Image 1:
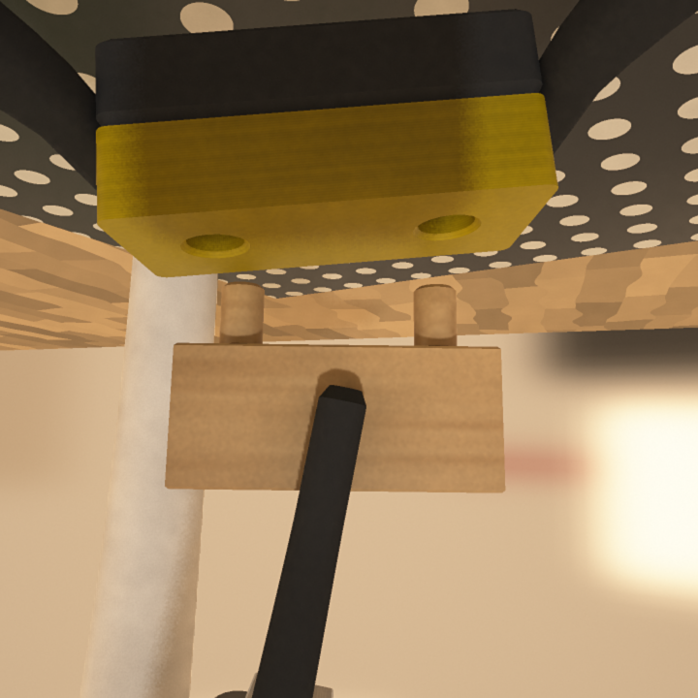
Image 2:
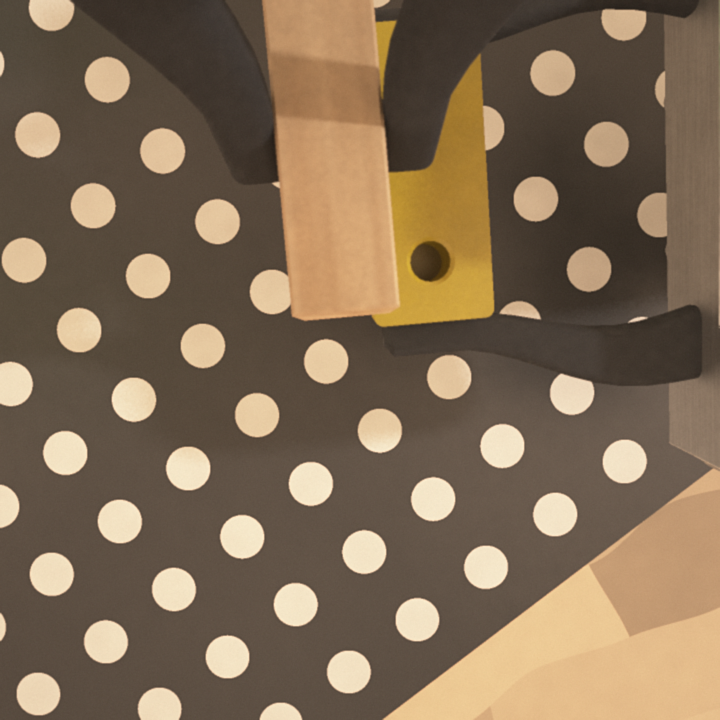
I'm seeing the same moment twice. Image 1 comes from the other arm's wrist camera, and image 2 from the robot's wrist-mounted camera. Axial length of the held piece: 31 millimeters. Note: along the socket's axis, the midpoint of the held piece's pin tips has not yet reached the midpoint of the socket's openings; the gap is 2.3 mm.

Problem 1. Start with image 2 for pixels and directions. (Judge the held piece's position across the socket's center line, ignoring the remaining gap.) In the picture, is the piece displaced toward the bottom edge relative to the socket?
Yes

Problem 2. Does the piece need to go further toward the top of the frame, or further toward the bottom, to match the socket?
Further toward the top

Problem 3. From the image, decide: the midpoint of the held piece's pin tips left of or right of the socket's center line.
left

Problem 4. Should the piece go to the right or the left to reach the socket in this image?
The right

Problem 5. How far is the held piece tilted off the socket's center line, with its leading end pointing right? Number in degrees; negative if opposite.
1

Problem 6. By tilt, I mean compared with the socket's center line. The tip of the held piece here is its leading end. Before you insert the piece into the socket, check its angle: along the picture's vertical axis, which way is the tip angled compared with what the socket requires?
Down

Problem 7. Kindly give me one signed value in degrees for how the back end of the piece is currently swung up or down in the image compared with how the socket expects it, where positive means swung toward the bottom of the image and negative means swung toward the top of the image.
-5°
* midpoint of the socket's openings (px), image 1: [331, 237]
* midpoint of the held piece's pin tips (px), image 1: [339, 287]
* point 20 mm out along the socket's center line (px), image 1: [344, 388]
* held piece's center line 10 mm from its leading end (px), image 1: [338, 349]
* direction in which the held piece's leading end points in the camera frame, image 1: [0.01, -0.99, 0.16]
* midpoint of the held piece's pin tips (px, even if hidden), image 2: [335, 184]
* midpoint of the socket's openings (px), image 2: [425, 175]
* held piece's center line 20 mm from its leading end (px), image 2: [331, 147]
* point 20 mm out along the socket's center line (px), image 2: [444, 151]
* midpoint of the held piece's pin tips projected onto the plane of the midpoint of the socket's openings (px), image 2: [335, 186]
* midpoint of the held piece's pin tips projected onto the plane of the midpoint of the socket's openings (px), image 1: [337, 273]
